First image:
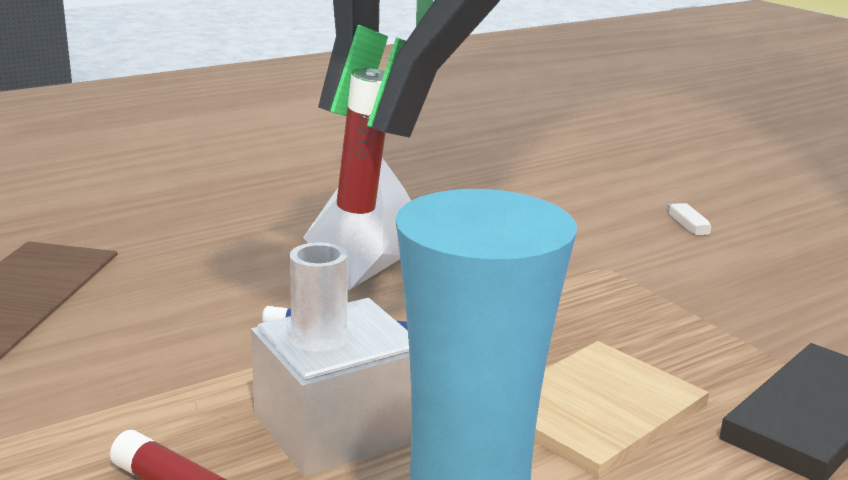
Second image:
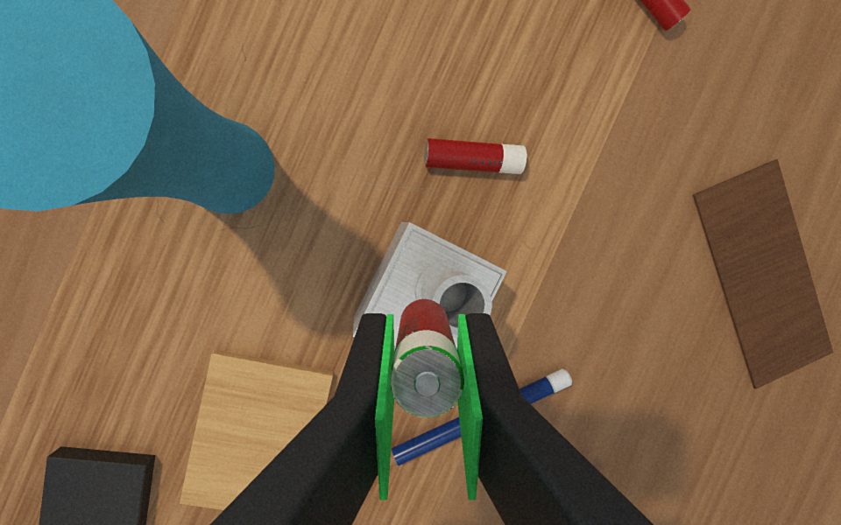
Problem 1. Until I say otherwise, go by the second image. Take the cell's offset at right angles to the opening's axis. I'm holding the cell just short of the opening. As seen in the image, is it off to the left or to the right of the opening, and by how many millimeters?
To the left, 17.0 mm
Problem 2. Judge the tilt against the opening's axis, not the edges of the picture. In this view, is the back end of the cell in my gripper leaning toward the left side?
Yes
